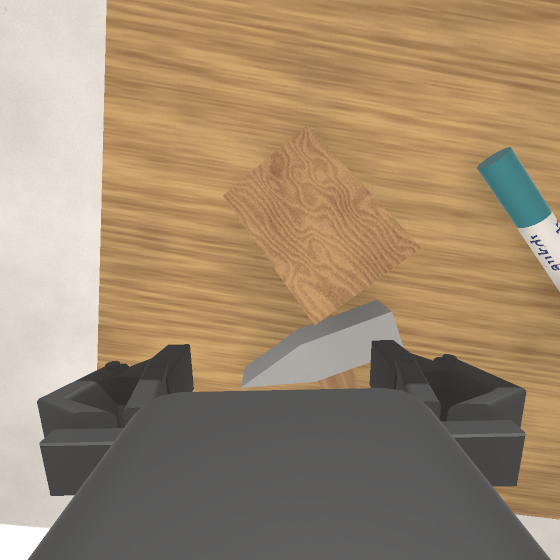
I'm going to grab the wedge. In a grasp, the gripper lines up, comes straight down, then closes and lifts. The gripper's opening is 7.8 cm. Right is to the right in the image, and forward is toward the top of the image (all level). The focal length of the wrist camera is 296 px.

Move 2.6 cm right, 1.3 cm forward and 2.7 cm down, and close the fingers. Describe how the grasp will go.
A finger catches its edge, and pushes it aside.
